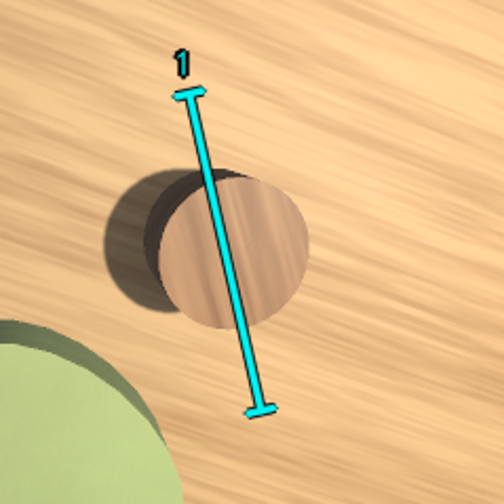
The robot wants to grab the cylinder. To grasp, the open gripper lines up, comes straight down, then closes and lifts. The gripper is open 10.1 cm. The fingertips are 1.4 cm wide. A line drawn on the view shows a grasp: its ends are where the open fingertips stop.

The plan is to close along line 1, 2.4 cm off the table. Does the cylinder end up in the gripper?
Yes
